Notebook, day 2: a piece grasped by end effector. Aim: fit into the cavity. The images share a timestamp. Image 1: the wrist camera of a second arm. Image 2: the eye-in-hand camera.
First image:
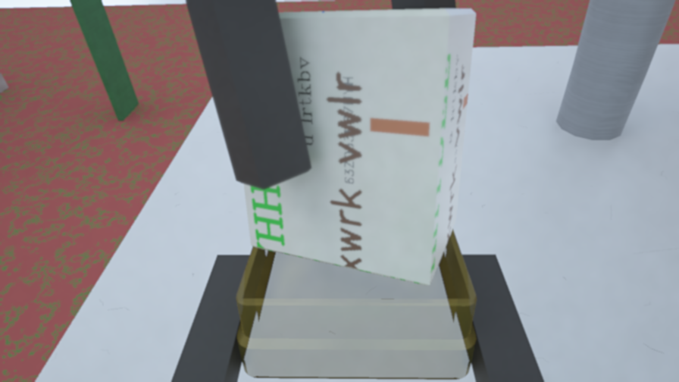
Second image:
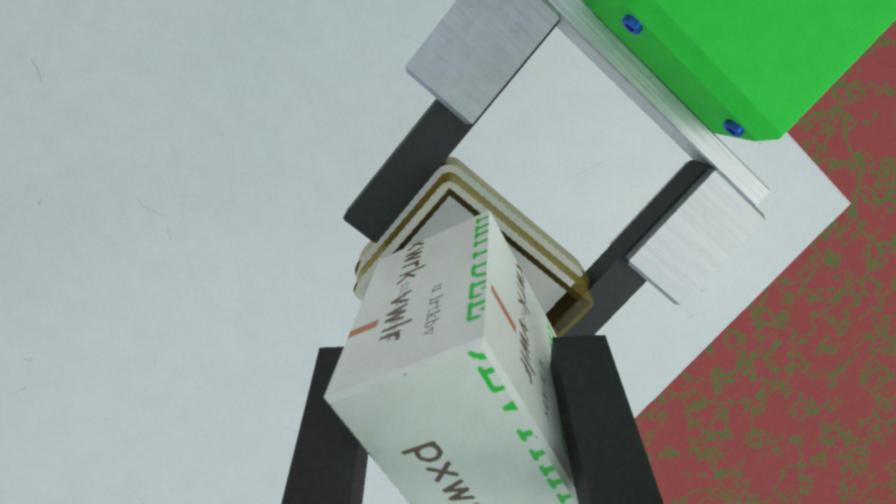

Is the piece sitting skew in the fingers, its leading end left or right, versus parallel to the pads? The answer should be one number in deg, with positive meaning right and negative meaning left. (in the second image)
5
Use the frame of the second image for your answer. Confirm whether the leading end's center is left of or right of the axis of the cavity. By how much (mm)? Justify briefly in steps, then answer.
Leading end at (472,300), cavity at (474,297)
Gap along the axis ≈ 2.9 mm
Pushed straight in, it lands at (472,295)
Its miss has a component of 2.2 px left
Scale that way ≈ 3.89 px/mm
Offset = 2.2 / 3.89 = 0.6 mm
=> left, 0.6 mm
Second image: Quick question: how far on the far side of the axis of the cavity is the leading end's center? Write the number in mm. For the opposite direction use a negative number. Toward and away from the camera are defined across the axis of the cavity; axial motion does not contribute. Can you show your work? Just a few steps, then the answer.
The second image: leading end at (472,300), cavity at (474,297)
The first image: leading end at (358,235), cavity at (355,245)
Let g be the gap along the axis, d the offset away from the second image's camera, and s the offset to the right in the second image
s ≈ -0.6 mm
In the second image it looks 0.8 mm out along the axis: 0.45 g + 0.89 d = 0.8
In the first image it looks 2.3 mm out along the axis: 0.79 g + 0.43 d - 0.44 s = 2.3
Solving: g = 2.9 mm, d = -0.6 mm
=> -0.6
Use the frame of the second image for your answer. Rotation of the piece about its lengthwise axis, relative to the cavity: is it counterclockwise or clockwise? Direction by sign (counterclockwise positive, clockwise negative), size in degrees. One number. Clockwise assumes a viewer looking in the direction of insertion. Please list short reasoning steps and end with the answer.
Across its leading end, its midline runs from (424,320) to (523,280)
Matched to the cavity, that would run from (437,333) to (510,265)
So it's rolled about 22° clockwise
=> -22
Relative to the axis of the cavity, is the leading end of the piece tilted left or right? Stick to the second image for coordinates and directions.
right
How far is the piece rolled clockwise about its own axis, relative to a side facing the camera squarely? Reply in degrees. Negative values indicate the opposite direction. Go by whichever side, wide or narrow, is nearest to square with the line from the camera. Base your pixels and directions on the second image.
-31
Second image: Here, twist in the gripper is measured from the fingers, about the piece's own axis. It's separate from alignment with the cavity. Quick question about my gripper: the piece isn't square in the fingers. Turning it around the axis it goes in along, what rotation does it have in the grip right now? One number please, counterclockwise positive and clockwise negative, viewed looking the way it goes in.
25°
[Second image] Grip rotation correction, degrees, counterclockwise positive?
-25°
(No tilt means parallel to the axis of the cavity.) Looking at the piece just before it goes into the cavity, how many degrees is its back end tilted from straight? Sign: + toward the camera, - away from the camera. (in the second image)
-5°
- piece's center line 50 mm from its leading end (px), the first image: (357,13)
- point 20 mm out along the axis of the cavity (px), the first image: (354,174)
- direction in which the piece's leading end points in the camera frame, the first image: [0.02, 0.92, 0.39]
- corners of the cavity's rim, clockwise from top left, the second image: (449,198), (579,303), (496,384), (368,291)
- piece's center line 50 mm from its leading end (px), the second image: (459,456)
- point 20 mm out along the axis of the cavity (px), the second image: (478,337)
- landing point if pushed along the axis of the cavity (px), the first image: (358,245)
